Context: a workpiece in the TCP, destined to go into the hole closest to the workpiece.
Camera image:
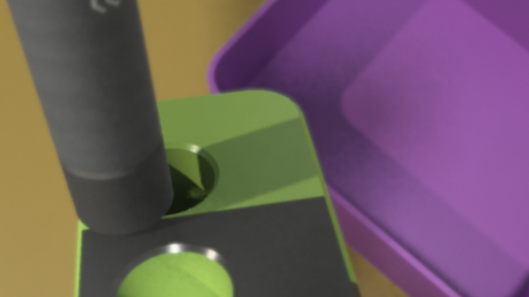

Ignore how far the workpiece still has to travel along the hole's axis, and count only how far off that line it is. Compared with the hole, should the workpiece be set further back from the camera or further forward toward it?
Further back

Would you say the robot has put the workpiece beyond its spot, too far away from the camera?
No

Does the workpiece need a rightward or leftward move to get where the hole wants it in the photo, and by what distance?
Rightward, 6.1 mm
